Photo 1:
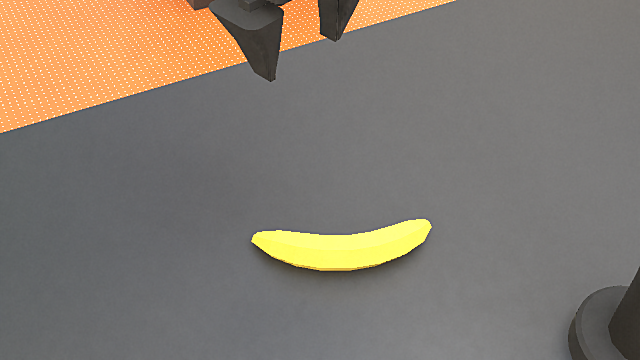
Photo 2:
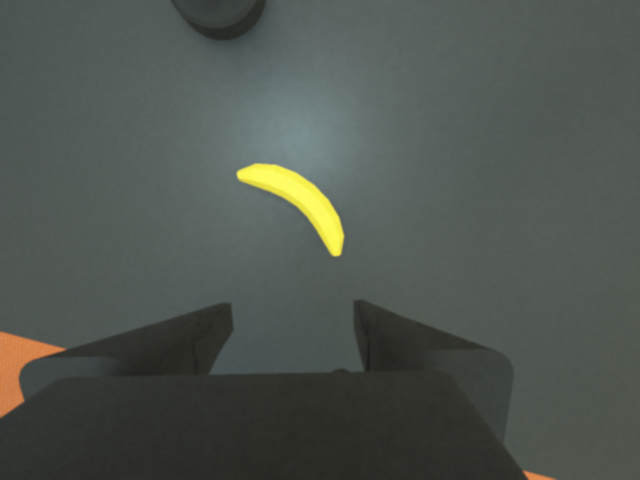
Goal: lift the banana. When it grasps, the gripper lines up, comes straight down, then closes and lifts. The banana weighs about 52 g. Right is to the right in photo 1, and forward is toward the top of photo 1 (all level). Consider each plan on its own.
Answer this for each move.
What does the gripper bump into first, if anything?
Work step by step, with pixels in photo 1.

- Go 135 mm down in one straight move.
Path of the gripper's tip: (298, 55) to (295, 205)
Height above the table: 163 mm to 28 mm
Nothing is in the way.
Answer: Nothing

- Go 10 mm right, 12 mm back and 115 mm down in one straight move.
Path of the gripper's tip: (298, 55) to (309, 199)
Height above the table: 163 mm to 48 mm
Nothing is in the way.
Answer: Nothing

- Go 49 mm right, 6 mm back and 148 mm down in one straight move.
Path of the gripper's tip: (298, 55) to (359, 223)
Height above the table: 163 mm to 15 mm
After 147 mm, a finger hits the banana at (340, 240).
Answer: The banana

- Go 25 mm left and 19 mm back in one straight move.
Path of the gripper's tip: (298, 55) to (256, 73)
Height above the table: 163 mm to 163 mm
Nothing is in the way.
Answer: Nothing
